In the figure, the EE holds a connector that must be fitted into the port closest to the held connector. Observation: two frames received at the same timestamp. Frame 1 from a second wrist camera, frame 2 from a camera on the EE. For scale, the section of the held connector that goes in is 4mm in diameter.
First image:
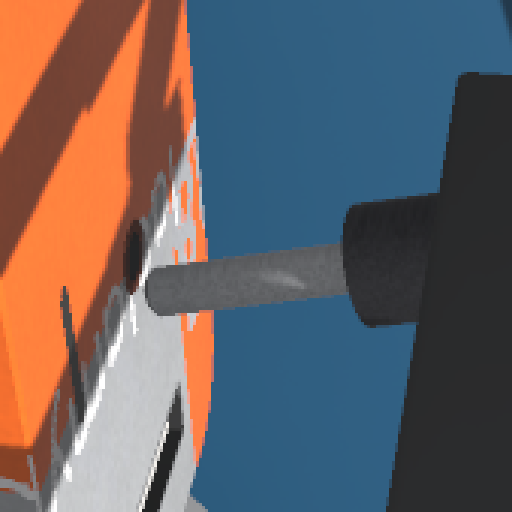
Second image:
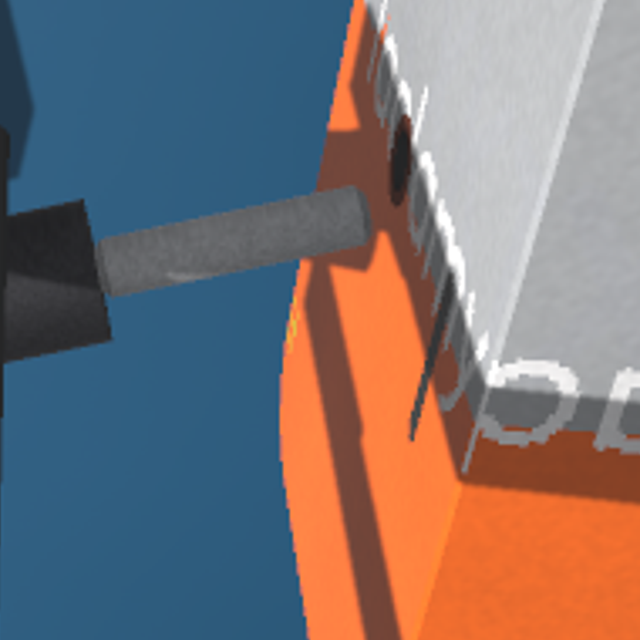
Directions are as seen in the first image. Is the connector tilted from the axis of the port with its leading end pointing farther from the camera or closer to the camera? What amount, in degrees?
farther, 13 degrees
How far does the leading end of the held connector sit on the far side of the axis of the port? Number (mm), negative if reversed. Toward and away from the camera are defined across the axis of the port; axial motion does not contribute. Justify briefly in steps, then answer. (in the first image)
The first image: leading end at [151, 293], port at [133, 256]
The second image: leading end at [367, 213], port at [401, 161]
Let g be the gap along the axis, d the offset away from the first image's camera, and s the offset downward in the first image
s ≈ 2.8 mm
In the first image it looks 1.6 mm out along the axis: 0.97 g + 0.24 d = 1.6
In the second image it looks 3.5 mm across the axis (down is positive): -0.93 d - 0.38 s = 3.5
Solving: g = 2.9 mm, d = -4.9 mm
=> -4.9
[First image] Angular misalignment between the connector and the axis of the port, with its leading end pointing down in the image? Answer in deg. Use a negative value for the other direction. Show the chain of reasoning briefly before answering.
Leading end at [151, 293]
20 mm back along its center line: [389, 262]
If it were straight, that would be at [402, 310]
The difference has a component of 46.7 px up in the image
At about 12.79 px/mm, that's 46.7 / 12.79 = 3.7 mm
Its tail end leans asin(3.7 / 20) = 11° that way, so its leading end points down in the image
=> 11
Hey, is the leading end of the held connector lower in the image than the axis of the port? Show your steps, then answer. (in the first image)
Leading end at [151, 293], port at [133, 256]
Gap along the axis ≈ 2.9 mm
Pushed straight in, it lands at [116, 290]
Its miss has a component of 34.9 px down in the image
Scale that way ≈ 12.35 px/mm
Offset = 34.9 / 12.35 = 2.8 mm
=> yes
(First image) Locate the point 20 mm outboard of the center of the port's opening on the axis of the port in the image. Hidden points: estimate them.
[375, 273]
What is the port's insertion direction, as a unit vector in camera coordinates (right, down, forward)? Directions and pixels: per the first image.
[-1.00, -0.07, 0.00]
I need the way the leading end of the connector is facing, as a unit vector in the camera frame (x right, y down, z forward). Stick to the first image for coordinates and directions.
[-0.97, 0.11, 0.23]
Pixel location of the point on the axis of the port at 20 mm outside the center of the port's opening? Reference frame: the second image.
[105, 140]
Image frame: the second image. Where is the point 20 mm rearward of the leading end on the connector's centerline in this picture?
[68, 276]
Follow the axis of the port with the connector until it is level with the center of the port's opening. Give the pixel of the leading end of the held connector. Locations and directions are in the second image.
[411, 216]
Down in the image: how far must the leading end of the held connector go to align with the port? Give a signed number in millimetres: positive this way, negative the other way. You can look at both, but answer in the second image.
-3.6
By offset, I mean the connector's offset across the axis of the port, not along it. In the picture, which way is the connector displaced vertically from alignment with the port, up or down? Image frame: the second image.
Down
